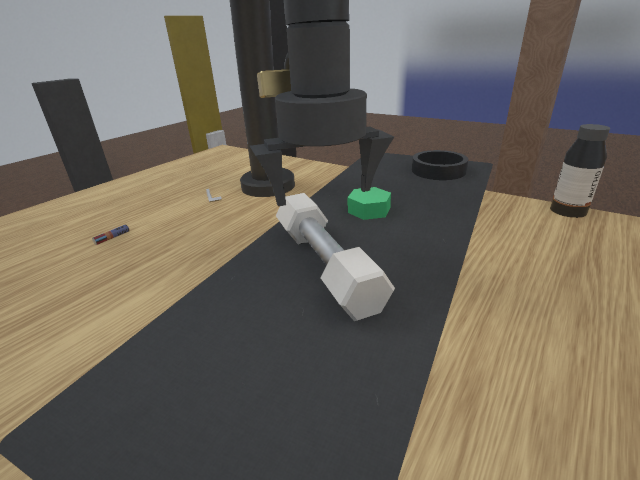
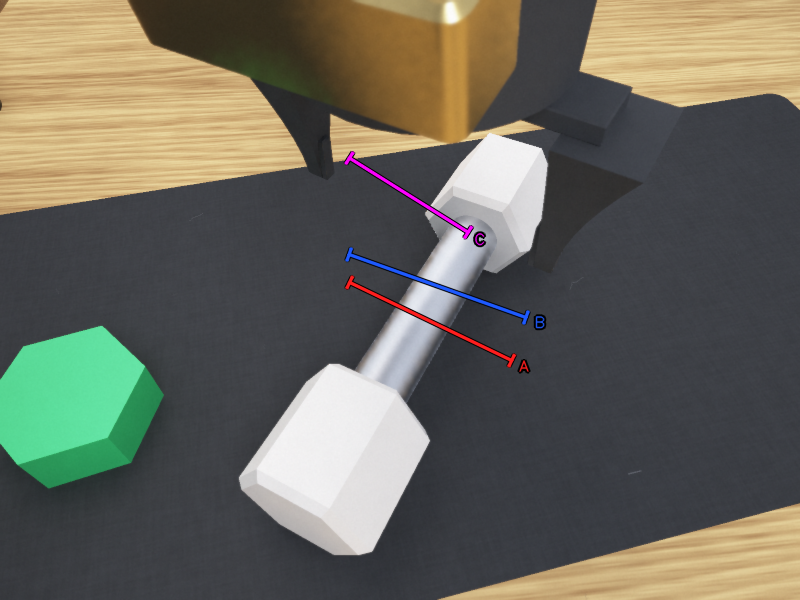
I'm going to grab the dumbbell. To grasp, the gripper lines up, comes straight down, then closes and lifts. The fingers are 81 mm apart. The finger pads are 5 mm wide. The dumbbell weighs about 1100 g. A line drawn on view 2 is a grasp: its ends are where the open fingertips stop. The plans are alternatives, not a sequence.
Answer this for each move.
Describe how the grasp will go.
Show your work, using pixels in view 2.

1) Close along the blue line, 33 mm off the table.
Open fingertips: [349, 254] and [525, 317]
Way in: clear.
The fingers overlap it by 2 mm from their tips.
They meet a corner or a slope.
That's too steep for friction to hold.
Answer: It slips out of the fingers as they lift.

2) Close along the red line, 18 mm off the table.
Open fingertips: [349, 282] and [511, 360]
Way in: clear.
The fingers overlap it by 18 mm from their tips.
Width at the pads: 23 mm
Once gripped, the pads press on it head-on.
Weight: about 1100 g
Center of mass: [427, 310], 1 mm horizontally from the middle of where it's gripped
The pads can hold that.
Answer: It's held firmly, and lifts cleanly.
